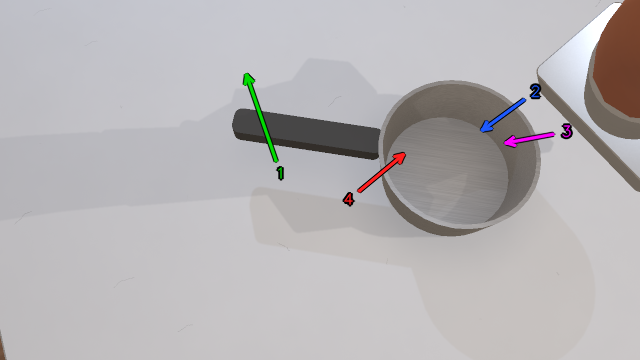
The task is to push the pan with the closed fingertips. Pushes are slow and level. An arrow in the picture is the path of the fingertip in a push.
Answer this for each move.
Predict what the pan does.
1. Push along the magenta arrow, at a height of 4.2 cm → It slides along with almost no turn.
